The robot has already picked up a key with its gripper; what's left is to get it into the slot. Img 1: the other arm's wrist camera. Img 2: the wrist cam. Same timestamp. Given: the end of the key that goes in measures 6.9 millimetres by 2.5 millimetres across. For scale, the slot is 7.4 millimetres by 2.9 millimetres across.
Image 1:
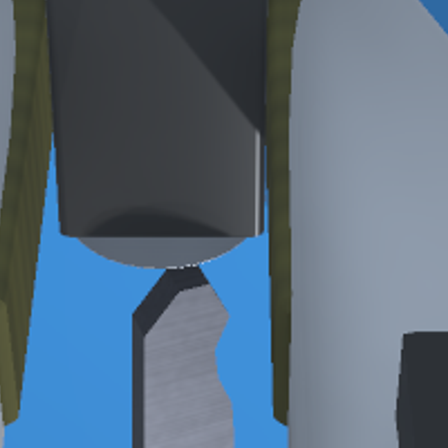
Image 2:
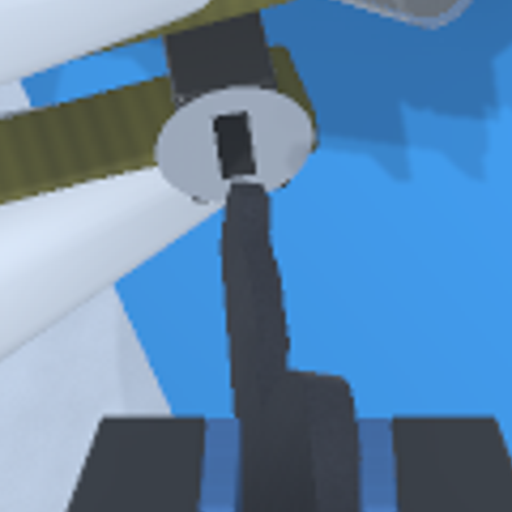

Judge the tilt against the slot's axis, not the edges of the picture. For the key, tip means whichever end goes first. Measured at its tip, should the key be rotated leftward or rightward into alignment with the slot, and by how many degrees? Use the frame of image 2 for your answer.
Leftward, 5°
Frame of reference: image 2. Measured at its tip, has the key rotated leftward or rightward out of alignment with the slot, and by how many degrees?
Rightward, 5°
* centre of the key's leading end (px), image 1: (188, 276)
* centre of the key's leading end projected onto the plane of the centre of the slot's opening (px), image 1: (186, 197)
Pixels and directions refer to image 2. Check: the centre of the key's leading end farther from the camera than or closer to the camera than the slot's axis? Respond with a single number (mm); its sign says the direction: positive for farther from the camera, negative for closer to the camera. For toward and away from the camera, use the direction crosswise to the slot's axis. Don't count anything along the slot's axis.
-1
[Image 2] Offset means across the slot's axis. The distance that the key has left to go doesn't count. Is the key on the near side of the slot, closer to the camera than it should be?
Yes
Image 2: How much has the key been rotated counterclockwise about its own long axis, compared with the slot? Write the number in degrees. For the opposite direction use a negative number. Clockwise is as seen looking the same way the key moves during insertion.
-22
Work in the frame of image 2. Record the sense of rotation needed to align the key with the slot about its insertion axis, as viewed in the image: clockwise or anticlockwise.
anticlockwise
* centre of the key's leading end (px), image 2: (244, 190)
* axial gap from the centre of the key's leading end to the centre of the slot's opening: 7 mm
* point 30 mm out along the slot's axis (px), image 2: (294, 431)
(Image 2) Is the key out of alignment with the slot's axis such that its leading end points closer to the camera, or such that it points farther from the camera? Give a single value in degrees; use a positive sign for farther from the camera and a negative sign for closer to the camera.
-1
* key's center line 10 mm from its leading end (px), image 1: (186, 396)
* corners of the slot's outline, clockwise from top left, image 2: (211, 116), (247, 110), (256, 173), (221, 180)
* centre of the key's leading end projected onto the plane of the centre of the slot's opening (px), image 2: (232, 133)
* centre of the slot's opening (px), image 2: (234, 145)
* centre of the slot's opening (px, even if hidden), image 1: (163, 196)
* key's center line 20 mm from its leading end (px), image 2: (262, 390)
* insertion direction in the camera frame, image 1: [0.00, -0.89, -0.45]
